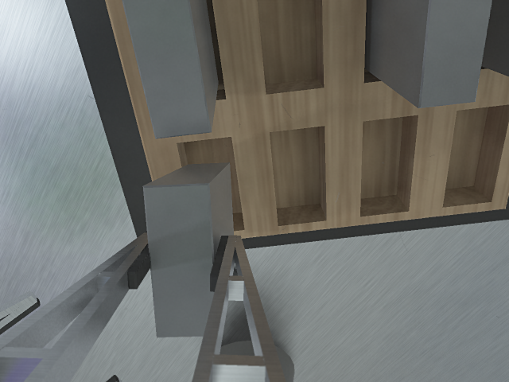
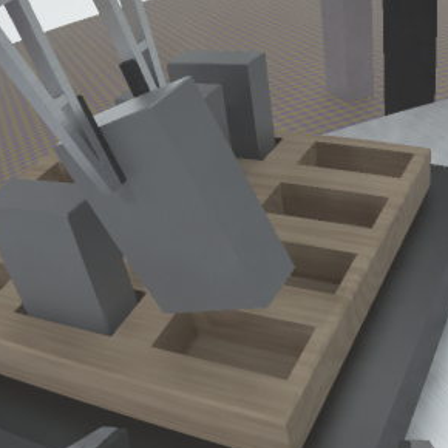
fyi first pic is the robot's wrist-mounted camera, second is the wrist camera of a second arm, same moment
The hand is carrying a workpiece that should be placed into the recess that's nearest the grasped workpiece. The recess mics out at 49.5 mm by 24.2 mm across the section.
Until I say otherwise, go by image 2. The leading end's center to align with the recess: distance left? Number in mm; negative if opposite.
1.5
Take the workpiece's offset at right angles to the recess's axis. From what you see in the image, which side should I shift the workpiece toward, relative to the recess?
The left
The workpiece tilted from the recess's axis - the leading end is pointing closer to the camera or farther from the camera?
Closer
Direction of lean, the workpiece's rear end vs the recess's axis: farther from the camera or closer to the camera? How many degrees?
Farther, 11 degrees
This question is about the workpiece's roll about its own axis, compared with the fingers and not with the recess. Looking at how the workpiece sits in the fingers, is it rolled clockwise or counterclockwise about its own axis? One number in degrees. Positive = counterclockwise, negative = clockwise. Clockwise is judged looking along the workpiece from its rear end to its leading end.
4
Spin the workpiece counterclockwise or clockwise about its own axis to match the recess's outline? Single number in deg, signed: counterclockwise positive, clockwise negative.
4
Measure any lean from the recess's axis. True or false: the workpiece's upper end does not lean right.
true
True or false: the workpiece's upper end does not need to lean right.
false
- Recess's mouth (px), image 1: [212, 189]
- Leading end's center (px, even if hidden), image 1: [212, 213]
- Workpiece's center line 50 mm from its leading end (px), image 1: [191, 248]
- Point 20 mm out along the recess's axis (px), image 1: [210, 211]
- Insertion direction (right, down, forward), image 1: [-0.05, -0.48, 0.87]
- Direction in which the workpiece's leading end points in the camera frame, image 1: [0.02, -0.16, 0.99]
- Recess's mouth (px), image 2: [232, 336]
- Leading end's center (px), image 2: [226, 292]
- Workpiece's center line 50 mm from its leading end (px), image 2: [142, 154]
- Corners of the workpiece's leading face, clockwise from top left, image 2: [193, 280], [293, 269], [267, 307], [166, 313]
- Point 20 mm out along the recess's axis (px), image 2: [221, 289]
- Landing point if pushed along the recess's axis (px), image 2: [236, 336]
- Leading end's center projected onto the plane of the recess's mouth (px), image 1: [214, 192]
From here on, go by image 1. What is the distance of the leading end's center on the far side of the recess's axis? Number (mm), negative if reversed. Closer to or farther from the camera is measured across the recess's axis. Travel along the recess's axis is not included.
1.4
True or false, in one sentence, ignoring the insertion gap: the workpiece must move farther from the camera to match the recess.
False, it must not move farther from the camera.
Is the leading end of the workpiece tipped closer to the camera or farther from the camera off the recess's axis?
Farther
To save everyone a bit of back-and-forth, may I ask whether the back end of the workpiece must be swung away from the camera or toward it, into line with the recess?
Away
